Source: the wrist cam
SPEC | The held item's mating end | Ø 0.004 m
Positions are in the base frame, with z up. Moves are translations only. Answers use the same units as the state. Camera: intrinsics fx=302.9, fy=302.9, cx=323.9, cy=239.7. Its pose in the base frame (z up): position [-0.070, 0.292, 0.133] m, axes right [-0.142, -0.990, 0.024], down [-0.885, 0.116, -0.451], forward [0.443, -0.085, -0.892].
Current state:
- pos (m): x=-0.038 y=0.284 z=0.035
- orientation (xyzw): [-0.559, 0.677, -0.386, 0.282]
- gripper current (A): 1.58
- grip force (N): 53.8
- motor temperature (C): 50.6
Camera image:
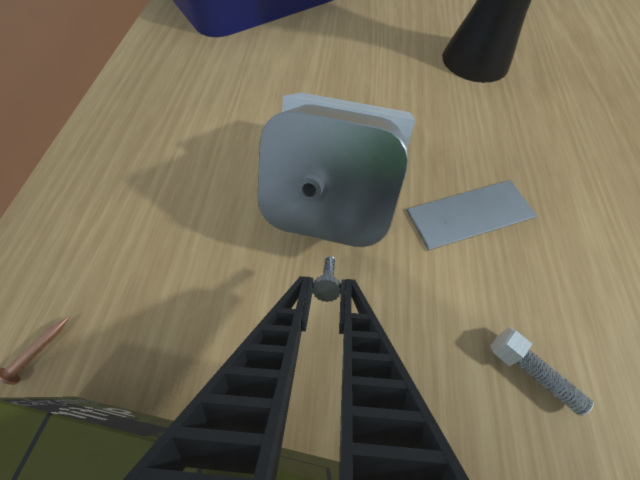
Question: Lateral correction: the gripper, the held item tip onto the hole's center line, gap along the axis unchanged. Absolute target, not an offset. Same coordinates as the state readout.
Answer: x=-0.021 y=0.290 z=0.056
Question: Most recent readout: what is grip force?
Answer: 53.8 N
